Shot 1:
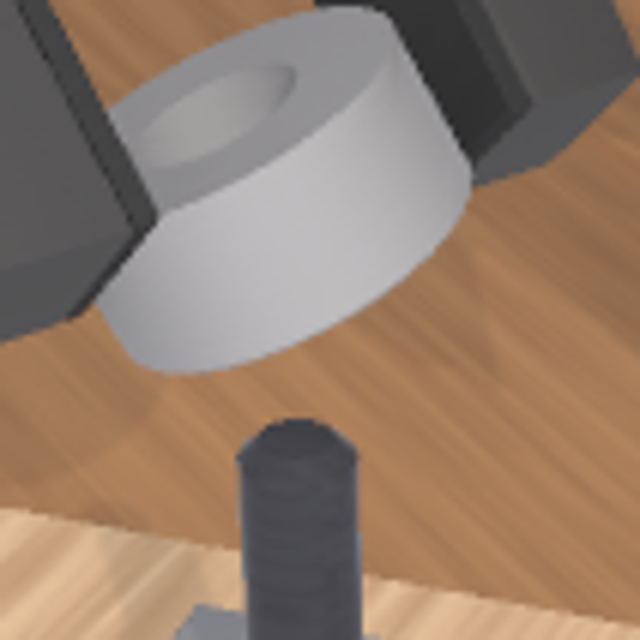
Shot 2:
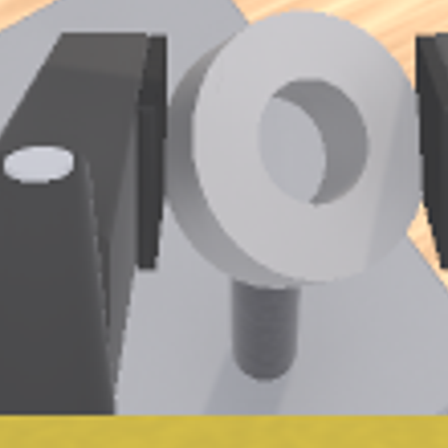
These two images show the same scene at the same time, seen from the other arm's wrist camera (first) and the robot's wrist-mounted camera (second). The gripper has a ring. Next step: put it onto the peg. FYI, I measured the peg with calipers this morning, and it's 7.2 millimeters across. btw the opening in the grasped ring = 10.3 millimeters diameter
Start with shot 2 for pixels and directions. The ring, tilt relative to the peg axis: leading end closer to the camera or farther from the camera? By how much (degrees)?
farther, 18°

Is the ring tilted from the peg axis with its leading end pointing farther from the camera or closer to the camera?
farther

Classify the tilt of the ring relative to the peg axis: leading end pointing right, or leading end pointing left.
left

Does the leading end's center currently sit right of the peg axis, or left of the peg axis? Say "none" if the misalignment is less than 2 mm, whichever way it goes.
none

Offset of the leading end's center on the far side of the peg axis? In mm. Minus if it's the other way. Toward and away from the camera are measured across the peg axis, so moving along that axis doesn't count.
2

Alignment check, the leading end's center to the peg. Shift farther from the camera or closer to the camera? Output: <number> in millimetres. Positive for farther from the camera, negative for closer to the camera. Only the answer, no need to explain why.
-2
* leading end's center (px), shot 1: (300, 259)
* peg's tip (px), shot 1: (297, 438)
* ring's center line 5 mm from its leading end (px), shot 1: (257, 187)
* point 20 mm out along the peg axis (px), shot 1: (285, 136)
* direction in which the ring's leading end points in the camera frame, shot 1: [0.38, 0.75, 0.54]
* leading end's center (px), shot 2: (273, 156)
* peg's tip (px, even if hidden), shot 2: (266, 237)
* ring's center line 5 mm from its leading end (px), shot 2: (293, 148)
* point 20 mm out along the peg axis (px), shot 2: (269, 137)
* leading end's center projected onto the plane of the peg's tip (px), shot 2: (271, 219)
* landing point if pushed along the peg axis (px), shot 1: (307, 453)

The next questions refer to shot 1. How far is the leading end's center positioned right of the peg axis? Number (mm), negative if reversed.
1

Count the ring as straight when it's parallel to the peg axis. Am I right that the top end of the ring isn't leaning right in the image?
Yes
